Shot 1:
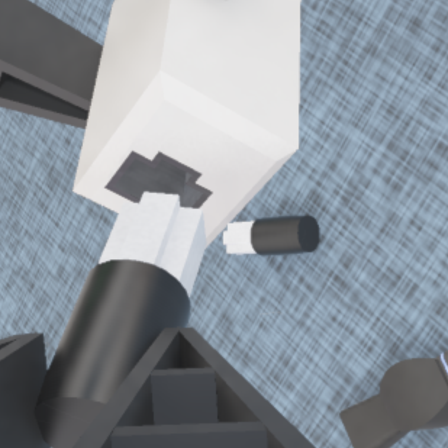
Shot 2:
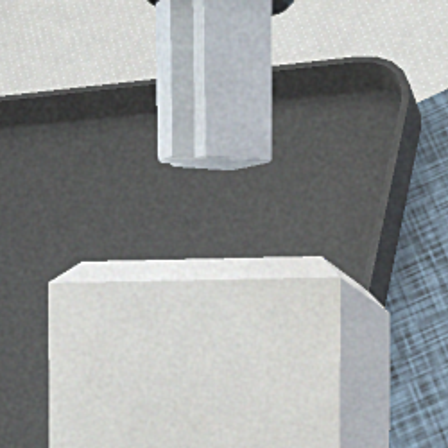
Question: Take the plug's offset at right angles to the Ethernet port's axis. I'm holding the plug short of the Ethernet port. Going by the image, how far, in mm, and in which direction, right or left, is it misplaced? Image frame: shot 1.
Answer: 1.7 mm, right
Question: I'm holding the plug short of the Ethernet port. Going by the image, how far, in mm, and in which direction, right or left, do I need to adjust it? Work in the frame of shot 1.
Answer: 1.7 mm, left
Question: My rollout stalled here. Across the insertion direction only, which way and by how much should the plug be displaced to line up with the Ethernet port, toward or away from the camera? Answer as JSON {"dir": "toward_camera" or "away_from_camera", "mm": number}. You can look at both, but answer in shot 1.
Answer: {"dir": "away_from_camera", "mm": 4.0}
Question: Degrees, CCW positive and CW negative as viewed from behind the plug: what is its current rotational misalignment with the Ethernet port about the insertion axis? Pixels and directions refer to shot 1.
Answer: 37°
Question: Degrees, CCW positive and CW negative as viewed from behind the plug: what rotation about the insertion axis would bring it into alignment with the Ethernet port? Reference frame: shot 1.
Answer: -37°
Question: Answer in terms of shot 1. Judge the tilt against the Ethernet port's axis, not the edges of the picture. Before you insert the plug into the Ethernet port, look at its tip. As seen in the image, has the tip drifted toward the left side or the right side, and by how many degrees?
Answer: The right side, 9 degrees
